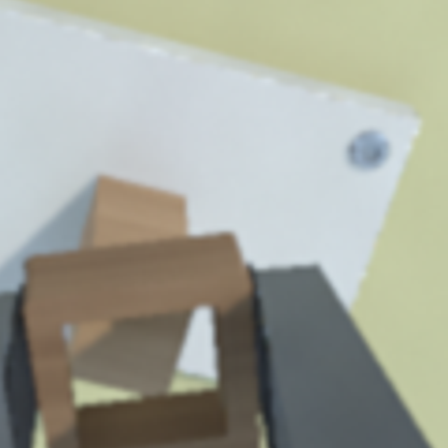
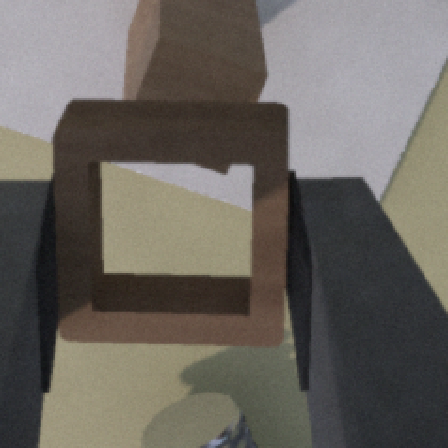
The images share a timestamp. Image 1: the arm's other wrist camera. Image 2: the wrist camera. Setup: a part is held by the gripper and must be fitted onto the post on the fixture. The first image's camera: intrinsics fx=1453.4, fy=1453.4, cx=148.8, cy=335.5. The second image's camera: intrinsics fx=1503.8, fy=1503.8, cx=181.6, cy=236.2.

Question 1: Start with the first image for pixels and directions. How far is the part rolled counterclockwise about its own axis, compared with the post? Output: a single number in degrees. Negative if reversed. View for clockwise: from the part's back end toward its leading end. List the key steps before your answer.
Across its leading end, its midline runs from x=35, y=347 to x=243, y=322
Matched to the post, that would run from x=37, y=314 to x=238, y=354
So it's rolled about 21° counterclockwise
Answer: +21
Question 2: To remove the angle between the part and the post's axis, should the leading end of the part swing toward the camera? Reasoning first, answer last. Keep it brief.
If it were straight, the part would be seen about 26° from end-on
It's seen about 30° from end-on
Its back end leans 30 - 26 = 4° away from the camera, so its leading end points toward the camera
Answer: No
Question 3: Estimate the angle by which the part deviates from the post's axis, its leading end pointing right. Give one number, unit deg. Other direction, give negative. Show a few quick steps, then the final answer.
Leading end at x=139, y=334
10 mm back along its center line: x=147, y=383
If it were straight, that would be at x=139, y=378
The difference has a component of 7.9 px right
At about 9.82 px/mm, that's 7.9 / 9.82 = 0.8 mm
Its back end leans asin(0.8 / 10) = 5° that way, so its leading end points left
Answer: -5
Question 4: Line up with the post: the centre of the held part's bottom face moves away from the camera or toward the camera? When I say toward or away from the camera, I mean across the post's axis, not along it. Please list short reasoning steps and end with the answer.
The first image: leading end at x=139, y=334, post at x=129, y=343
The second image: leading end at x=177, y=204, post at x=193, y=107
Let g be the gap along the axis, d the offset away from the first image's camera, and s the offset to the right in the first image
s ≈ 1.1 mm
In the first image it looks -1.0 mm out along the axis: 0.44 g + 0.9 d - 0.01 s = -1.0
In the second image it looks 9.9 mm out along the axis: 0.36 g - 0.92 d - 0.13 s = 9.9
Solving: g = 11.2 mm, d = -6.6 mm
Answer: Away
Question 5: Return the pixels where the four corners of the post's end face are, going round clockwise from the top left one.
x=91, y=284, x=195, y=309, x=166, y=401, x=64, y=377
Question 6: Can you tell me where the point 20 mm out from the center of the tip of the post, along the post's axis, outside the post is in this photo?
x=128, y=429
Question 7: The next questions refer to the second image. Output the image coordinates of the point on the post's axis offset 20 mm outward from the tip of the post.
x=196, y=183
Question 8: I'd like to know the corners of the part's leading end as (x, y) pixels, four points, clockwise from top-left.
x=65, y=97, x=289, y=101, x=284, y=306, x=72, y=301
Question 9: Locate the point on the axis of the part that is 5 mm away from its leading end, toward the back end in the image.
x=174, y=222
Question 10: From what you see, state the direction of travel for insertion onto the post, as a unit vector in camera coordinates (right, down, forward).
[-0.01, -0.44, 0.90]
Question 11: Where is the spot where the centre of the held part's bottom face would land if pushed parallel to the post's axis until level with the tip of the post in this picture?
x=177, y=162
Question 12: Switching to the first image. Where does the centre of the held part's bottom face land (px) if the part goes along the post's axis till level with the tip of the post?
x=139, y=292
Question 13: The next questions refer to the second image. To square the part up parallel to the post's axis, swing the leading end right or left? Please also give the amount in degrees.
Left, 4°
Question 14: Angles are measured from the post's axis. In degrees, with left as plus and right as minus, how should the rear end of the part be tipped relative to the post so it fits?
-4°
